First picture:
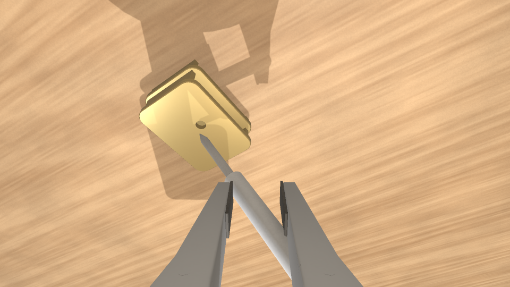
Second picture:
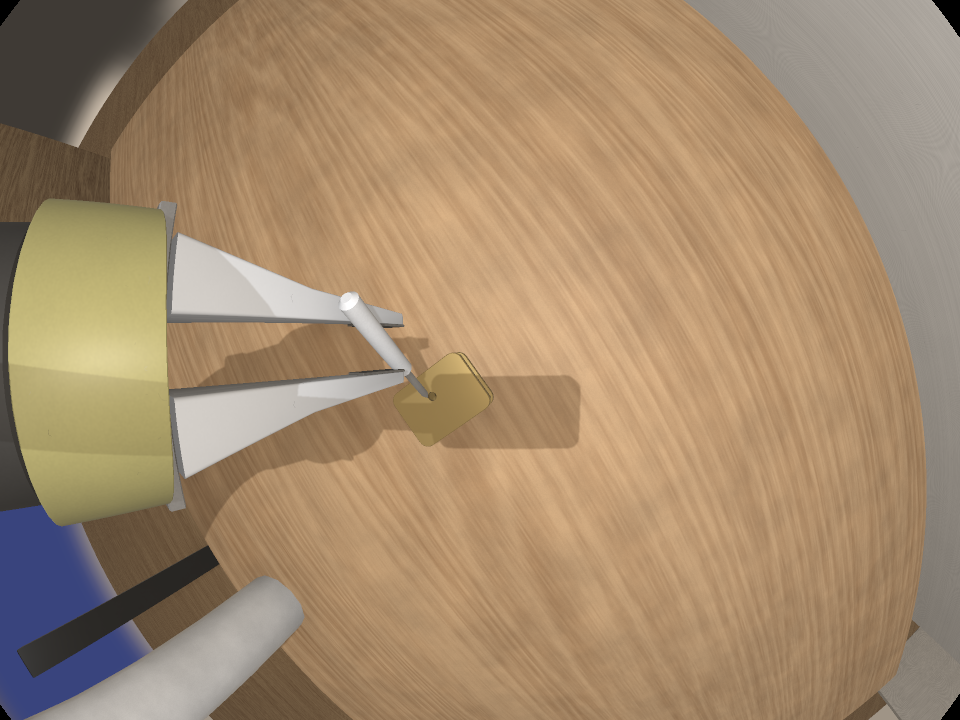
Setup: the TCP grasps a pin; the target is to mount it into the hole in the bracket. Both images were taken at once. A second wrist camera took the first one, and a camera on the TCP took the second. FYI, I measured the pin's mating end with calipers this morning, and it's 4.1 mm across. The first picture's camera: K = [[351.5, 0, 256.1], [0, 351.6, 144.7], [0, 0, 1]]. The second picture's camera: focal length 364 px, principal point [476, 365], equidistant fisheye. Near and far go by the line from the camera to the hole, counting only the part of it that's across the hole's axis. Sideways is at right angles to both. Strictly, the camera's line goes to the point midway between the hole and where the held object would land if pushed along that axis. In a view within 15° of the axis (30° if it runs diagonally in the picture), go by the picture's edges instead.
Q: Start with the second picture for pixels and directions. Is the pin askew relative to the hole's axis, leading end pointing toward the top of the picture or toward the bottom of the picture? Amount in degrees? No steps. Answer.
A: Down, 28 deg
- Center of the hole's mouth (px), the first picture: [200, 124]
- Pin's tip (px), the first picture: [199, 134]
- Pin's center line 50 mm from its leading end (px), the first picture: [245, 195]
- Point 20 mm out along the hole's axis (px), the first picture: [196, 149]
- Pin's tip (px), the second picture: [427, 397]
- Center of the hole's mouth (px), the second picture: [432, 396]
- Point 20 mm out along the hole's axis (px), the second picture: [421, 401]
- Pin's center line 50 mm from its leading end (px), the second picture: [394, 358]
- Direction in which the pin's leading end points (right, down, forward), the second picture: [0.20, 0.45, 0.87]
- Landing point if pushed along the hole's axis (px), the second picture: [431, 395]
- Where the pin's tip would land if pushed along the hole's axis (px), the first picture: [201, 124]
